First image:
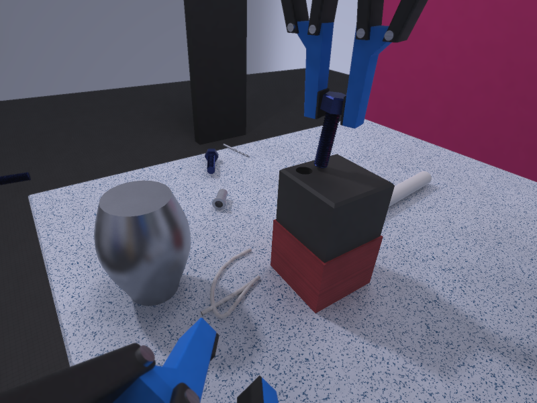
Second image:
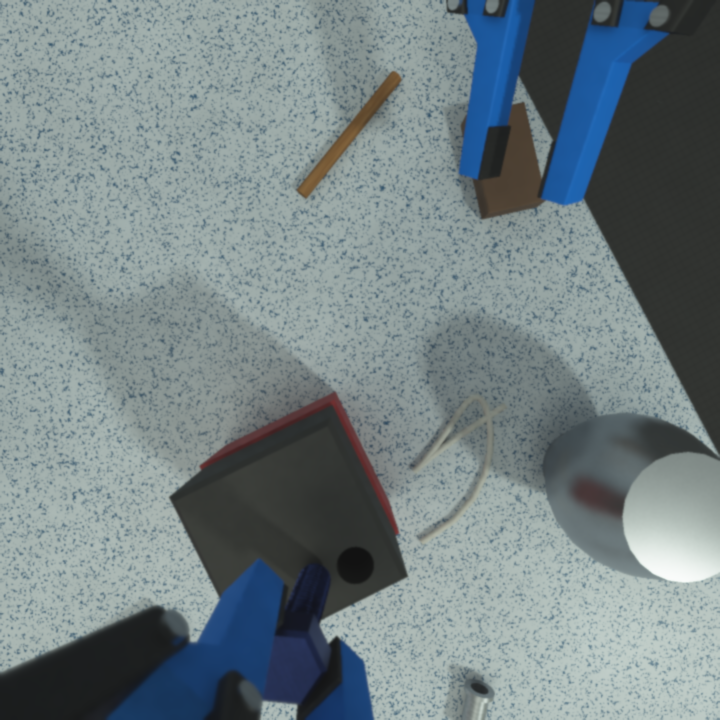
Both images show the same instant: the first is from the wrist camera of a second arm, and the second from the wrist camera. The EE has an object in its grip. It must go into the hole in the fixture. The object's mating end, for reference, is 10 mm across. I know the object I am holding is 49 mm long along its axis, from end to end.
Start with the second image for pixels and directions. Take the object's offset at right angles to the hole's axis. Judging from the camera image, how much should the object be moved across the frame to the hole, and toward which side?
12.1 mm toward the right
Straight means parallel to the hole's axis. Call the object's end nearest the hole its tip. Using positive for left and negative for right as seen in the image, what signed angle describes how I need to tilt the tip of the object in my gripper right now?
4.9°
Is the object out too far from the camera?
Yes
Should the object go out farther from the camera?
No
